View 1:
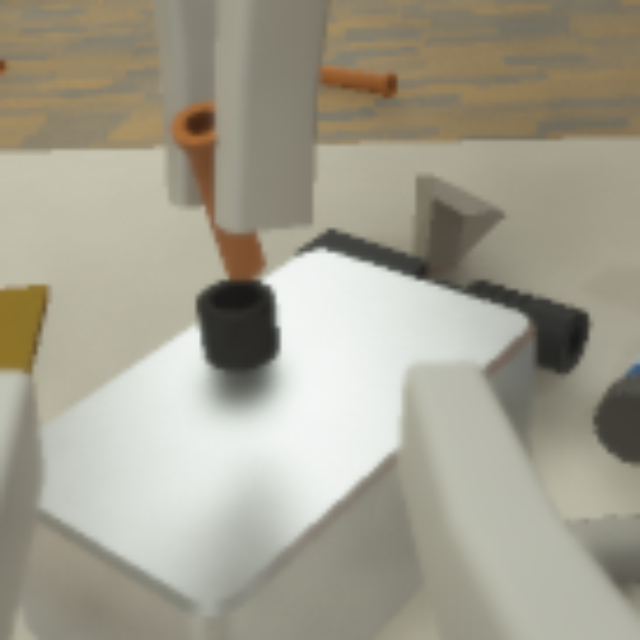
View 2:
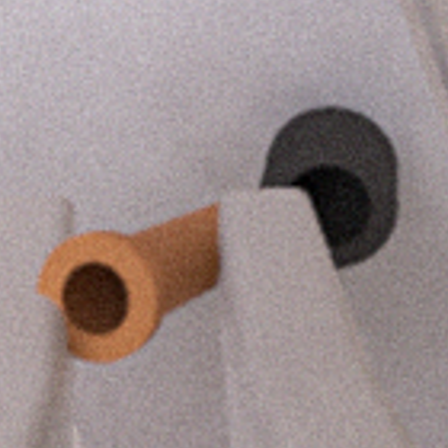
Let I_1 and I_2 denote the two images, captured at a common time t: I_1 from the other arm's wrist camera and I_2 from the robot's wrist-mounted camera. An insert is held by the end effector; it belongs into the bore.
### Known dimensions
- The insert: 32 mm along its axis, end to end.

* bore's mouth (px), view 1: [235, 297]
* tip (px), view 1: [245, 265]
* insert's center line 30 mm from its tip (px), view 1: [205, 134]
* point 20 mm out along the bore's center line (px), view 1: [224, 199]
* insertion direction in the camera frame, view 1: [0.09, 0.85, 0.53]
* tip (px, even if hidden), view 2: [235, 234]
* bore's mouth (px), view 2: [327, 206]
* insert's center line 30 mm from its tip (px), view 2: [109, 292]
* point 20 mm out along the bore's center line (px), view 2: [318, 290]
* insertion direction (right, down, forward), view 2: [0.13, -0.32, 0.94]
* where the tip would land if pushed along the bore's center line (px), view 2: [246, 193]
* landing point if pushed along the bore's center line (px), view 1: [251, 319]
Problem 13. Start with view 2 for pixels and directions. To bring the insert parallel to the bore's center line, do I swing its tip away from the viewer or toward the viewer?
toward
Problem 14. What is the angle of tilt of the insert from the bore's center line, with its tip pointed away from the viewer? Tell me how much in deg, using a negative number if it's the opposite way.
12
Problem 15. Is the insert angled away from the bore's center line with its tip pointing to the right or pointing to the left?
right
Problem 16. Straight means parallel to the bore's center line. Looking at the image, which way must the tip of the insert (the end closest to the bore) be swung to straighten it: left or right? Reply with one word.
left
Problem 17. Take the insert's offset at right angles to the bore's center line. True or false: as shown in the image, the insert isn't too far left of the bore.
False
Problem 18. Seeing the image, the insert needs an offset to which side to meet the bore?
The right
